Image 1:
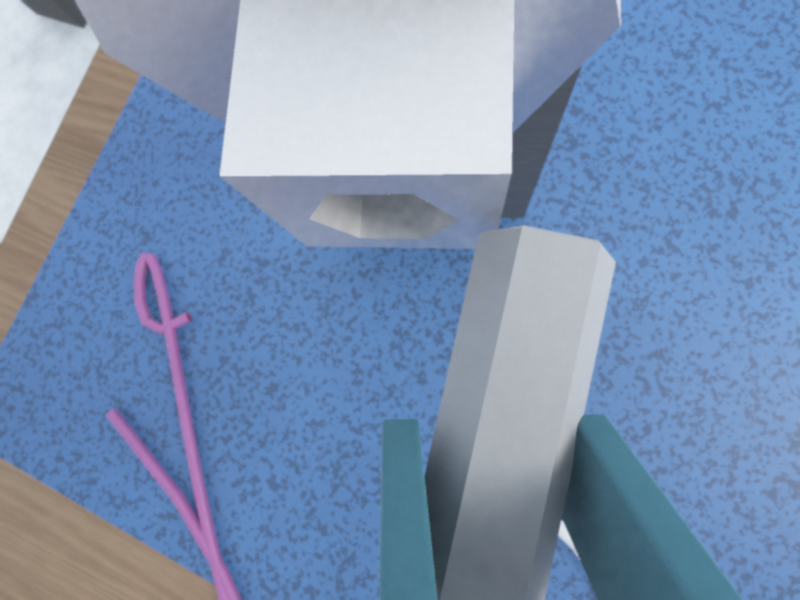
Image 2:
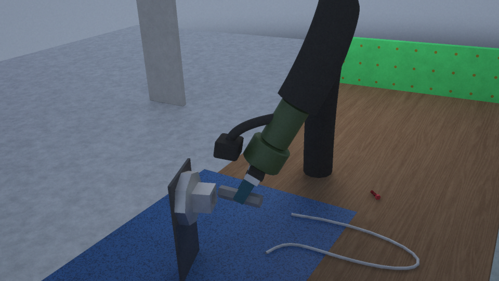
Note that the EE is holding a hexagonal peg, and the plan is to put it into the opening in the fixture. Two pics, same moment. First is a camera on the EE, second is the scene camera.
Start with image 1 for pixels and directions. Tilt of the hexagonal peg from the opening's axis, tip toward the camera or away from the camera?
Toward
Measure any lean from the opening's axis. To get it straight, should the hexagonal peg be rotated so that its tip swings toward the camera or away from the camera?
Away from the camera
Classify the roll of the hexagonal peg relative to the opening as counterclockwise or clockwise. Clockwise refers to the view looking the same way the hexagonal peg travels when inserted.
Clockwise
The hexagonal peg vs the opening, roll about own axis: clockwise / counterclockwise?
Clockwise
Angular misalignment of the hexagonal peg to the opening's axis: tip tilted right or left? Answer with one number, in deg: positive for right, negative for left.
+10.7
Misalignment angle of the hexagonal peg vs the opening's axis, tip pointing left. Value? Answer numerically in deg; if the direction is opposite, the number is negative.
-10.7
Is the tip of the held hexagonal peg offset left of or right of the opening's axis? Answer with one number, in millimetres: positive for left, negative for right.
-23.9
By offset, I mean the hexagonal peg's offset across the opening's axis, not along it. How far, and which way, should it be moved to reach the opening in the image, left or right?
23.9 mm left
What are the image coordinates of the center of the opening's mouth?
[382, 219]
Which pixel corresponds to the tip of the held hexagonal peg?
[546, 245]
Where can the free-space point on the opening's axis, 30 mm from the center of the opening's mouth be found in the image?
[369, 427]
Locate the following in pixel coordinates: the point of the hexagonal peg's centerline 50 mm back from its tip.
[470, 595]
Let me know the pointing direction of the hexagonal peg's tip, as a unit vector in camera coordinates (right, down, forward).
[0.23, -0.97, 0.05]
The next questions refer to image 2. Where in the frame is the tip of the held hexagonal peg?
[219, 191]
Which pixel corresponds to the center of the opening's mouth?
[213, 198]
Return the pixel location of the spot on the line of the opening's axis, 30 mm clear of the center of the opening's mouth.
[233, 199]
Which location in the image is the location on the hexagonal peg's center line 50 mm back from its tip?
[250, 198]
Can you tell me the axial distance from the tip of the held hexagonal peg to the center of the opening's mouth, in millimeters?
3.2 mm
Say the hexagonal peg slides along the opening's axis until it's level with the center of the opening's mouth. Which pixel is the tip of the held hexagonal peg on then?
[217, 191]
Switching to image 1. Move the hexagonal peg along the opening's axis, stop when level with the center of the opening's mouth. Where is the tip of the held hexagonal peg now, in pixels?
[546, 223]
